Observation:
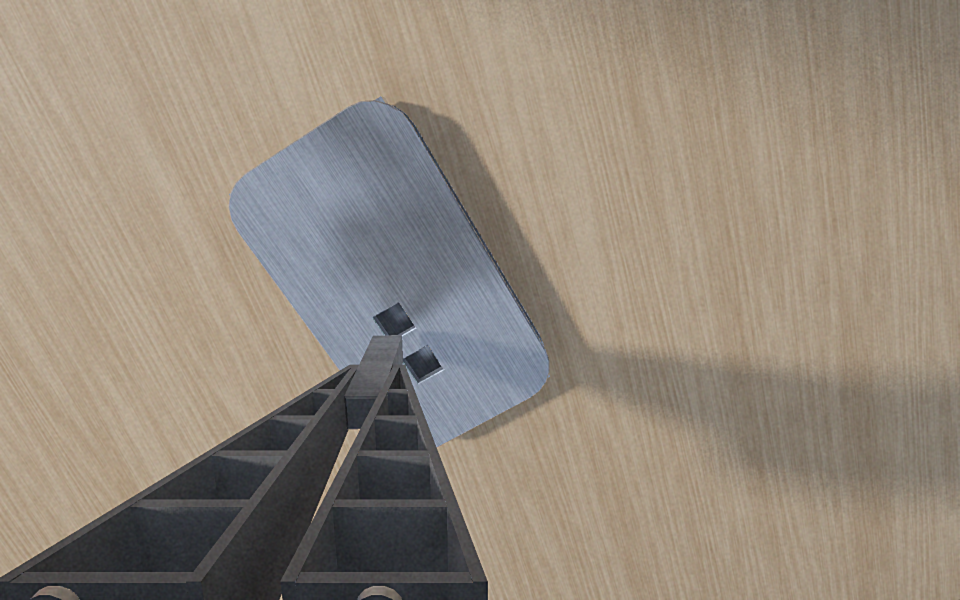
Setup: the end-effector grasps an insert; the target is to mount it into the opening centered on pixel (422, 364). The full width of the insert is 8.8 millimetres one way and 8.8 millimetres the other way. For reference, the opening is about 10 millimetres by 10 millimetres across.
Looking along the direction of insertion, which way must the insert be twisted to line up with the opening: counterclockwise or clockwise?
counterclockwise

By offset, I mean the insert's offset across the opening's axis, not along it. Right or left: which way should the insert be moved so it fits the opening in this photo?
right

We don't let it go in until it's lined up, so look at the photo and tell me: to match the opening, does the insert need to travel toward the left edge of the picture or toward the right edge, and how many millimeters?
Toward the right edge, 12.0 mm

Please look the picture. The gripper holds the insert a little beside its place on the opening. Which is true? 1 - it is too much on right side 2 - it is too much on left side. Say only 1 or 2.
2

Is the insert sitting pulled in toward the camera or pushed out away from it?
Pulled in toward the camera, 7.7 mm.

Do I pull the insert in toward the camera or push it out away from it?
Push it out away from the camera, 7.7 mm.

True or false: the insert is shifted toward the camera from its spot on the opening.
True
